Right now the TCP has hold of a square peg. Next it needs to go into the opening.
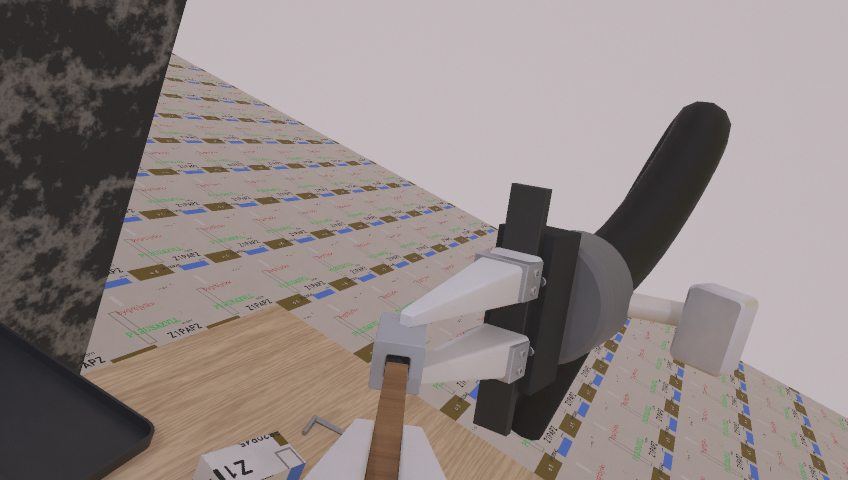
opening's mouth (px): (396, 367)
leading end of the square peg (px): (396, 373)
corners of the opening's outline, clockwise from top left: (386, 354), (410, 357), (407, 381), (382, 378)
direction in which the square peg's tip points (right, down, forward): [0.01, -0.16, 0.99]
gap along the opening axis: 5.1 mm
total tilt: 0°
